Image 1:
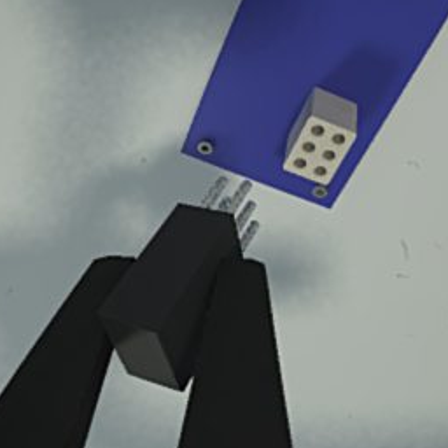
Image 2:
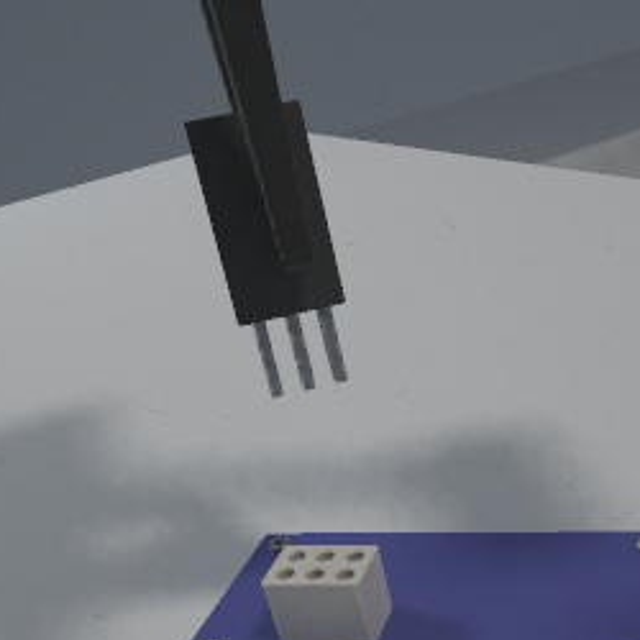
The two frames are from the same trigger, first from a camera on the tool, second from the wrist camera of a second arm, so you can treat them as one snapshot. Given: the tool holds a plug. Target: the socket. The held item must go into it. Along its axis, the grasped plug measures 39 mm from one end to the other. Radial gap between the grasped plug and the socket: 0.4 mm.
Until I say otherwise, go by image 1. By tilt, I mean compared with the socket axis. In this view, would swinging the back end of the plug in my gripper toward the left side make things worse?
Yes
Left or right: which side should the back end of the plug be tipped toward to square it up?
Right
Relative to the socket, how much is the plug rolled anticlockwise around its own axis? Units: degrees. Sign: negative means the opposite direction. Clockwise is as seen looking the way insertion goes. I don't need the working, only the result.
29
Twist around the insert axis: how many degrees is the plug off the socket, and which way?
29°, counterclockwise
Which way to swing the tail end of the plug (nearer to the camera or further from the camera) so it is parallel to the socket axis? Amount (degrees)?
nearer, 3 degrees
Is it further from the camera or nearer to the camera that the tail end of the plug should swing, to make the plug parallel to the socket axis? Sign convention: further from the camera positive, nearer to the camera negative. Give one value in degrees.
-3
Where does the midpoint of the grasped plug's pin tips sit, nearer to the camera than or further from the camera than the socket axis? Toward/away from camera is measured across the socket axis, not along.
nearer
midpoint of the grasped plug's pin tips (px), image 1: x=239, y=202
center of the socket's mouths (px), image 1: x=319, y=151
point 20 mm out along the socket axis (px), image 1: x=313, y=211
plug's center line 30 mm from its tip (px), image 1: x=166, y=315
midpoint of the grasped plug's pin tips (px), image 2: x=308, y=387
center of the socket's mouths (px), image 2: x=320, y=564
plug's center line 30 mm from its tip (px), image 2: x=258, y=183
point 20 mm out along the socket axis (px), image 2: x=289, y=451
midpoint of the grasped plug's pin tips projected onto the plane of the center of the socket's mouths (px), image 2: x=341, y=515
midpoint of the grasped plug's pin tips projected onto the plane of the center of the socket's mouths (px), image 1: x=256, y=133
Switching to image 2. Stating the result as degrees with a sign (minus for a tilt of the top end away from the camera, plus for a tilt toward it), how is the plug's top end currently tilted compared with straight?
-16°
